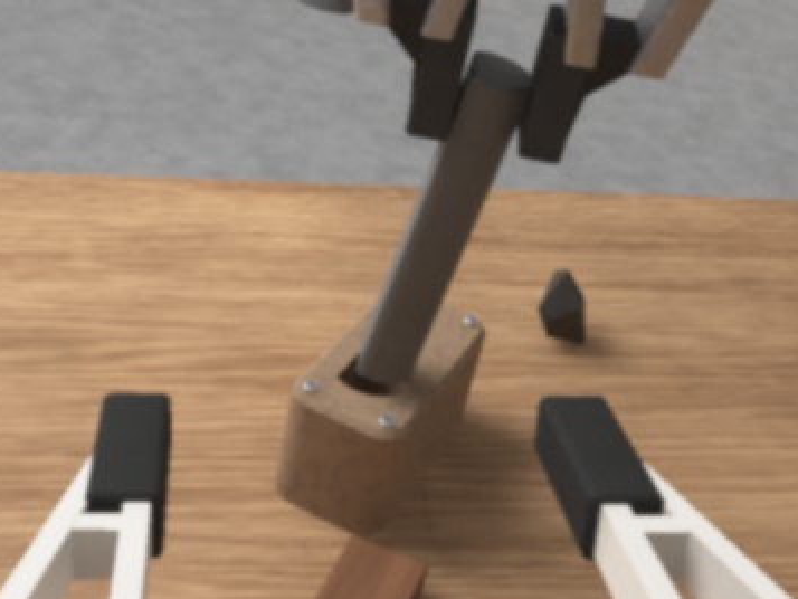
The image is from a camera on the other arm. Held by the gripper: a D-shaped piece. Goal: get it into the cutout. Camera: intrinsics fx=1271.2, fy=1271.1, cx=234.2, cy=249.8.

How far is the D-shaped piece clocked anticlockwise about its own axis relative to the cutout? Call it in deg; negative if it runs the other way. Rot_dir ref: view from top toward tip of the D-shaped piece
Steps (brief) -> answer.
Across its tip, its midline runs from [354, 354] to [401, 370]
Matched to the cutout, that would run from [357, 350] to [399, 374]
So it's rolled about 20° anticlockwise
So: 20

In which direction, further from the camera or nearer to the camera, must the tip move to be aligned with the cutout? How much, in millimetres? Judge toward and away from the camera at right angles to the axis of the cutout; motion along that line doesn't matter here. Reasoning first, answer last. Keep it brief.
Tip at [378, 362], cutout at [372, 371]
Gap along the axis ≈ 3.7 mm
Pushed straight in, it lands at [375, 373]
Its miss has a component of 0.9 px nearer to the camera
Scale that way ≈ 2.13 px/mm
Offset = 0.9 / 2.13 = 0.4 mm
So: Further, 0.4 mm

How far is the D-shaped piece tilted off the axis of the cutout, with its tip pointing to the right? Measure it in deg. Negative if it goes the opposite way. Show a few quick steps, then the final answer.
Tip at [378, 362]
50 mm back along its center line: [438, 211]
If it were straight, that would be at [415, 201]
The difference has a component of 24.7 px to the right
At about 4.06 px/mm, that's 24.7 / 4.06 = 6.1 mm
Its top leans asin(6.1 / 50) = 7° that way, so its tip points to the left
So: -7

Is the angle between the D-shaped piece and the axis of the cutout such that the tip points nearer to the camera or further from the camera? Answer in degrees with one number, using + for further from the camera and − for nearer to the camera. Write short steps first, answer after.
If it were straight, the D-shaped piece would be seen about 55° from end-on
It's seen about 54° from end-on
Its top leans 55 - 54 = 1° nearer to the camera, so its tip points further from the camera
So: 1

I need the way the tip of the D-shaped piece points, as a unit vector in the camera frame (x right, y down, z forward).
[-0.24, 0.80, 0.55]

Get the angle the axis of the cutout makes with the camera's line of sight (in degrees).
55°
